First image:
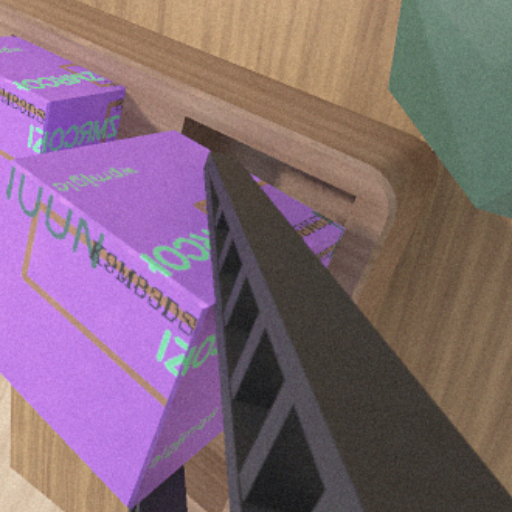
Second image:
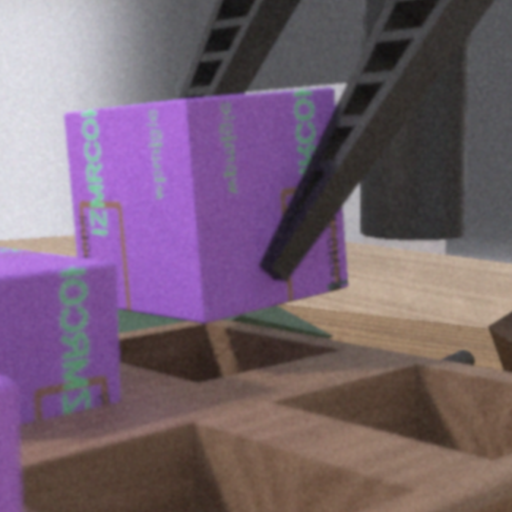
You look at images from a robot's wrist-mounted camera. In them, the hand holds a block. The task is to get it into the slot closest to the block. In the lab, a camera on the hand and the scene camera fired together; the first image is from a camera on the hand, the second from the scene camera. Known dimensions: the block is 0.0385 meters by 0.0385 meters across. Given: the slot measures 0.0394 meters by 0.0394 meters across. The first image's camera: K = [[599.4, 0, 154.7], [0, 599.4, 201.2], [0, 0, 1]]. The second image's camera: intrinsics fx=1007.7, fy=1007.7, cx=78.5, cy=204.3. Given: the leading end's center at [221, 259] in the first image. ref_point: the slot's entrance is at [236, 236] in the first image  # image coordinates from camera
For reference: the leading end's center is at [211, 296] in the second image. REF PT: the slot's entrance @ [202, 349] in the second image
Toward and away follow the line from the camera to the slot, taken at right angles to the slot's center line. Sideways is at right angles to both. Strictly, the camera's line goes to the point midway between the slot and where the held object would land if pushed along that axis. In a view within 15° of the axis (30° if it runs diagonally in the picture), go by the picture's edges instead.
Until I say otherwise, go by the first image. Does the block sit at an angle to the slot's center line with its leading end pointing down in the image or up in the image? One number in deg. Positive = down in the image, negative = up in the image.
+4
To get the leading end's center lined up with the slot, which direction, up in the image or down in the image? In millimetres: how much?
Up, 2 mm
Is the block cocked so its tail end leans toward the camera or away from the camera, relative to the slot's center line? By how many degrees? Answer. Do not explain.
Away, 1 degree
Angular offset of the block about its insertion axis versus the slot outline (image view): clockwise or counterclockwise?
clockwise
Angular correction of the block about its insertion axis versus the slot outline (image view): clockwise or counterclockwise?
counterclockwise
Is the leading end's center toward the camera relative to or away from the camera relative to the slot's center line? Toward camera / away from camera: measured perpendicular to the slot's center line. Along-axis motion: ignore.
Toward
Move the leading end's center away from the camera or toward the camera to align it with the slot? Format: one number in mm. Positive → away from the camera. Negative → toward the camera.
+2
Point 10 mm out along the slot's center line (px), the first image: [211, 251]
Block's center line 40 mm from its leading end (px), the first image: [69, 333]
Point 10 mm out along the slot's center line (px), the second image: [201, 300]
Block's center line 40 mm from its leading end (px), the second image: [195, 100]
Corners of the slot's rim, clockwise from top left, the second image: [67, 348], [205, 323], [342, 350], [198, 383]
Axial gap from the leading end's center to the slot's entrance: 11 mm
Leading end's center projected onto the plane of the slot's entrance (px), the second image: [212, 347]
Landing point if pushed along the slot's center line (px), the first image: [247, 243]
